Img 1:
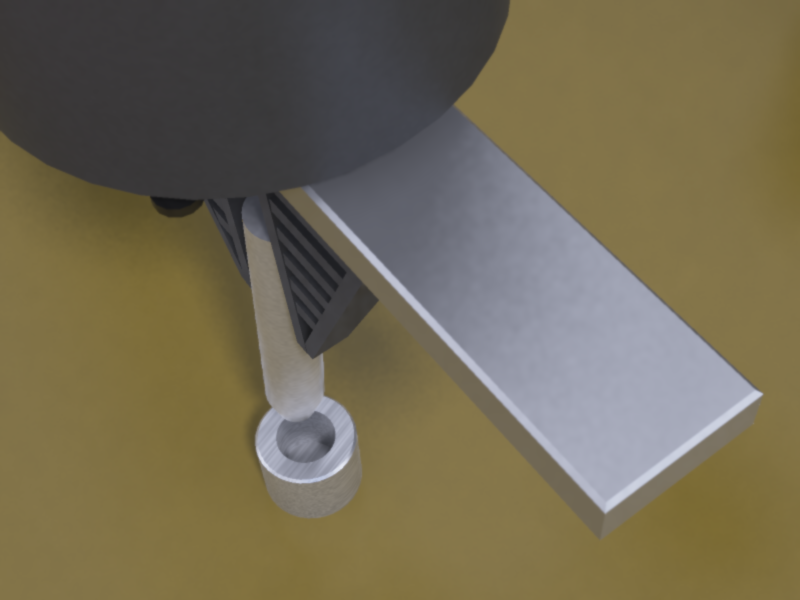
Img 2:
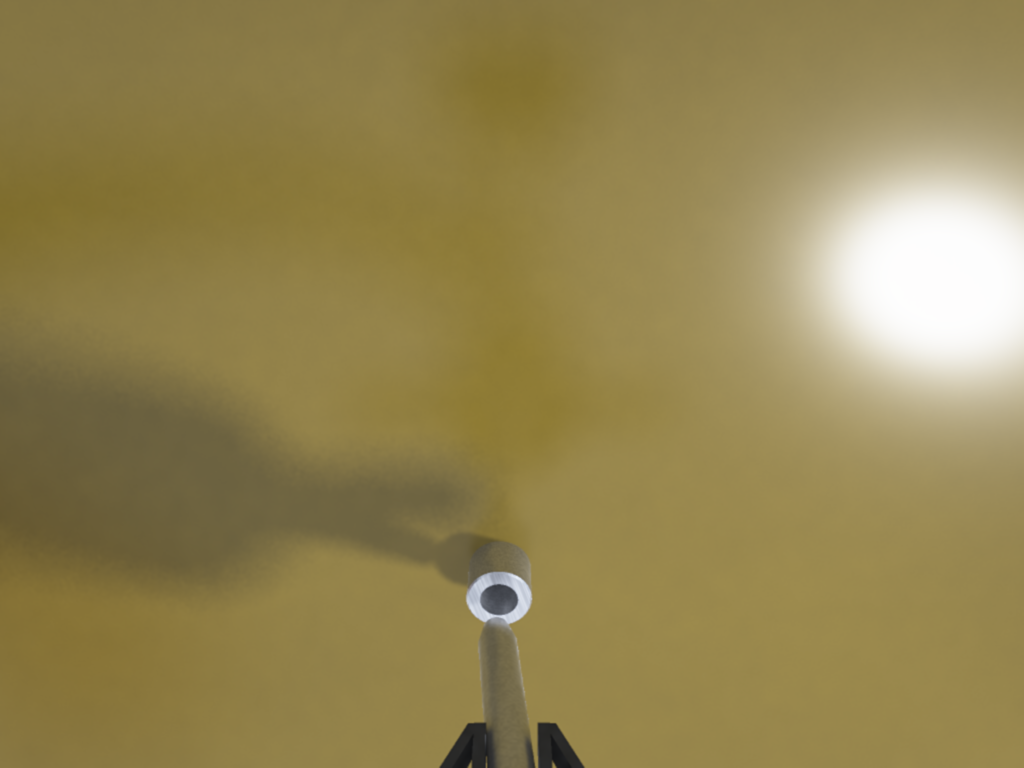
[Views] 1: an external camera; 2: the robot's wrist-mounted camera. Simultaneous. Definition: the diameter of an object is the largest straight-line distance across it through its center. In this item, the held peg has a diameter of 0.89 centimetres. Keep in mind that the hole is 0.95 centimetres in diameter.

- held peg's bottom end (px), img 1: x=296, y=404
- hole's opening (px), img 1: x=305, y=436
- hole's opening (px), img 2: x=499, y=599
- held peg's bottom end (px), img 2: x=495, y=627
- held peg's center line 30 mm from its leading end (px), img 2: x=507, y=732
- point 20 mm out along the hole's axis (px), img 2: x=497, y=659
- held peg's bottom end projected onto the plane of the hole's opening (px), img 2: x=496, y=600
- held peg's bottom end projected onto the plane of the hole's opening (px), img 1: x=302, y=434
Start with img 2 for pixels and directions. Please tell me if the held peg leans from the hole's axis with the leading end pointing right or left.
left
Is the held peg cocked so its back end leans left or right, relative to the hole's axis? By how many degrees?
right, 5°
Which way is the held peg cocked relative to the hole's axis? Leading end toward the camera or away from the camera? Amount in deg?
away, 1°
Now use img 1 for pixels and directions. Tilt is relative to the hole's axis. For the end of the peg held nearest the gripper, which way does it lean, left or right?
right
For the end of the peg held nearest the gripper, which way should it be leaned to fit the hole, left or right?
left
